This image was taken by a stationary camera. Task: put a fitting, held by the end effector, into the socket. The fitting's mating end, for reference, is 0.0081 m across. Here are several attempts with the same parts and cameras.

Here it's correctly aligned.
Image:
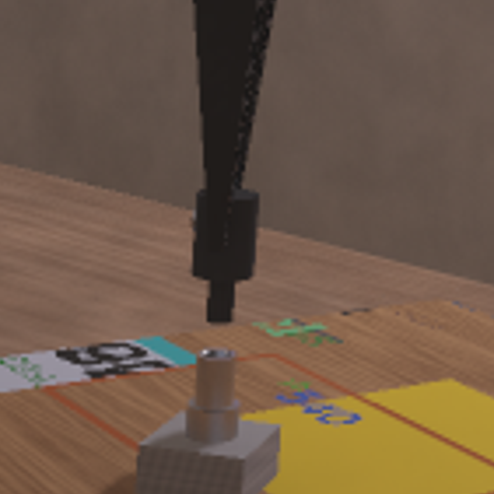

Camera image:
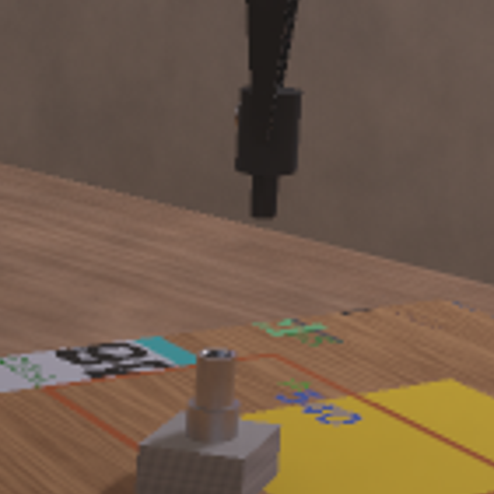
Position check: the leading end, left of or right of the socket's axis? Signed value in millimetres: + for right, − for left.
10.9
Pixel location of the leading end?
(262, 216)
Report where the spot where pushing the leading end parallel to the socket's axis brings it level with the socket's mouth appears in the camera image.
(253, 350)
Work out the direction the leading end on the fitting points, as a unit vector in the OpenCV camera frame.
[-0.08, 1.00, 0.06]

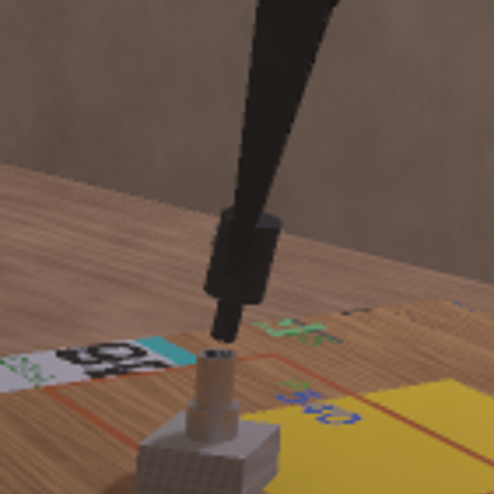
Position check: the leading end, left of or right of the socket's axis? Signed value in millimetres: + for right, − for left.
1.4
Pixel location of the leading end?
(222, 338)
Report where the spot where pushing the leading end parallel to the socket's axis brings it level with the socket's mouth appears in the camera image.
(222, 346)
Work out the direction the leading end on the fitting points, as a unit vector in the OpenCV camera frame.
[-0.25, 0.96, 0.09]

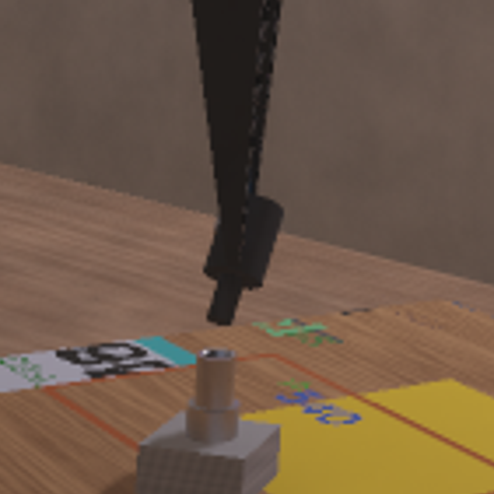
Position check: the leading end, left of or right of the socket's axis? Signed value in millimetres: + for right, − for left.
-0.2
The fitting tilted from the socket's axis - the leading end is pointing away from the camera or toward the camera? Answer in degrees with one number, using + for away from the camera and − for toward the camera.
-32.0
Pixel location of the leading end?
(218, 321)
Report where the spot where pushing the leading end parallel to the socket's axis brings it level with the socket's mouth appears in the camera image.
(216, 351)
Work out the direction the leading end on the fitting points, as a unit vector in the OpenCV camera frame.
[-0.19, 0.84, -0.50]

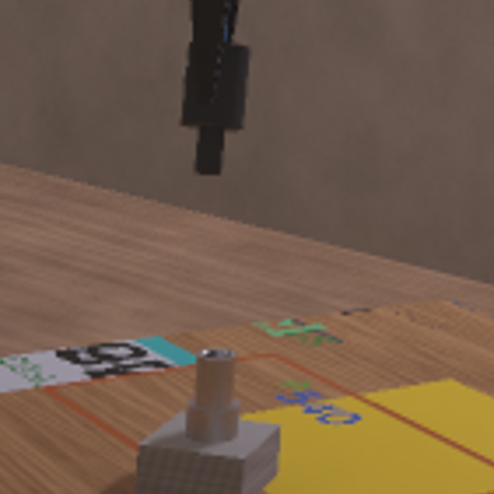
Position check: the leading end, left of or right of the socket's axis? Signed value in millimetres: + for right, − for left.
-6.6
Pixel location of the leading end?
(207, 174)
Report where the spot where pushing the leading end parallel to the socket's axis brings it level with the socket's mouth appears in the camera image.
(195, 352)
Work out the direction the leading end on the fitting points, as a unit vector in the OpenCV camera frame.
[-0.05, 0.98, -0.21]

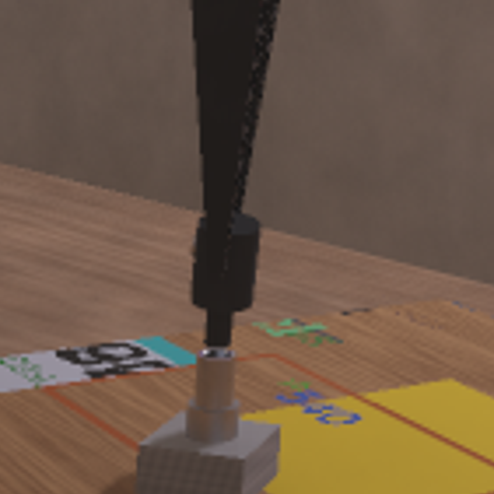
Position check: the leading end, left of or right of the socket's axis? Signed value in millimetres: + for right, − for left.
-0.2
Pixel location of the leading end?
(217, 343)
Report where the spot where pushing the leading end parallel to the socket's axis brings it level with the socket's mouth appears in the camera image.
(216, 355)
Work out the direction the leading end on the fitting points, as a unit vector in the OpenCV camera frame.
[-0.14, 0.97, 0.22]

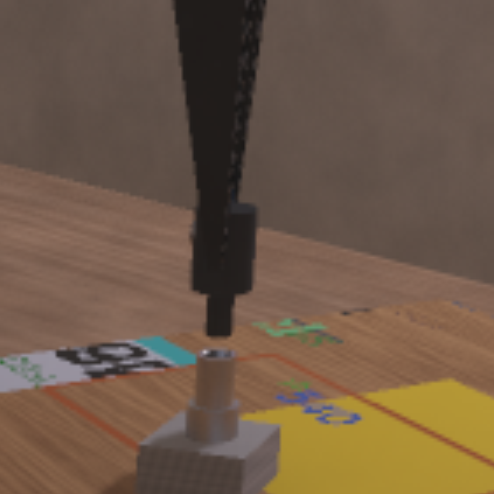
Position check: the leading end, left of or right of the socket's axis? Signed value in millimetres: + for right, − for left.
0.0
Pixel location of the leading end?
(218, 334)
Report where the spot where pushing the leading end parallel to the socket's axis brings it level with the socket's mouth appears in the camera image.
(217, 353)
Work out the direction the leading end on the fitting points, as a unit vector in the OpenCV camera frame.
[-0.08, 1.00, 0.06]

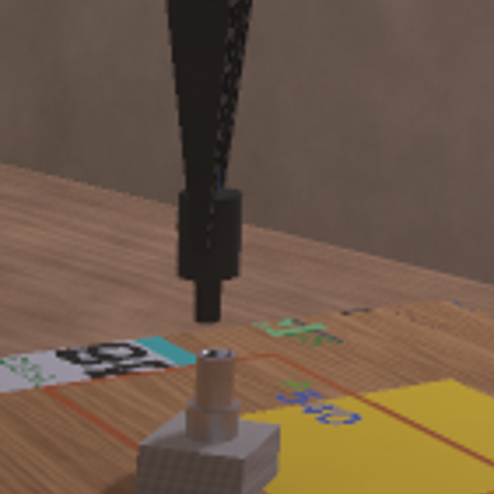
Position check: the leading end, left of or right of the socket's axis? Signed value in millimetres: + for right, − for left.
-3.7
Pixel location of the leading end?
(207, 320)
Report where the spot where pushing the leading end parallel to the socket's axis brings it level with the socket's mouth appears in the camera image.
(204, 354)
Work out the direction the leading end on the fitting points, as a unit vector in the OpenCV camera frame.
[-0.04, 1.00, 0.07]
